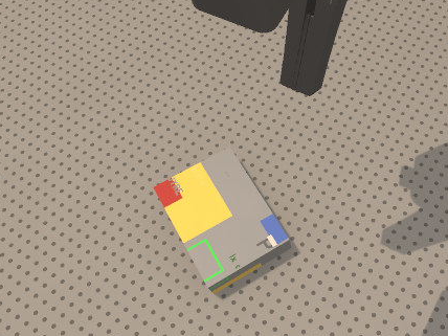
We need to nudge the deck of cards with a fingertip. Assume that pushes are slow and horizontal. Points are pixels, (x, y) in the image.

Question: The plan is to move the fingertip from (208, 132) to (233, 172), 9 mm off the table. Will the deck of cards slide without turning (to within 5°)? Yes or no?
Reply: No

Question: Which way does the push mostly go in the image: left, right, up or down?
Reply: down
